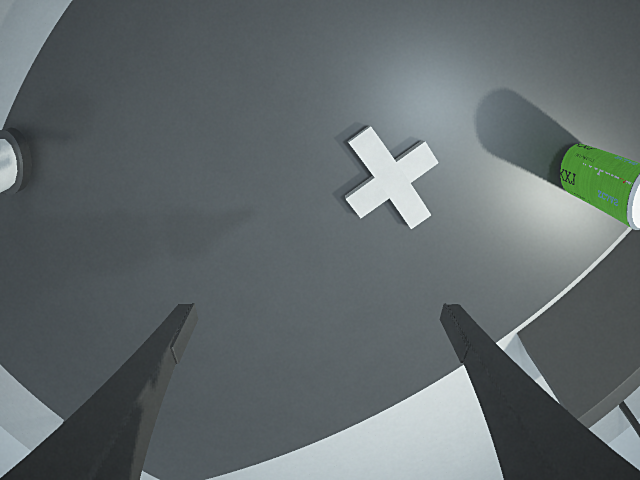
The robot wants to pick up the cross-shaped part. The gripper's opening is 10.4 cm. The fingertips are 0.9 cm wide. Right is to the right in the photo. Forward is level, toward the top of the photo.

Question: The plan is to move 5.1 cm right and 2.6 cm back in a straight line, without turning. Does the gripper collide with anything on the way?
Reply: No
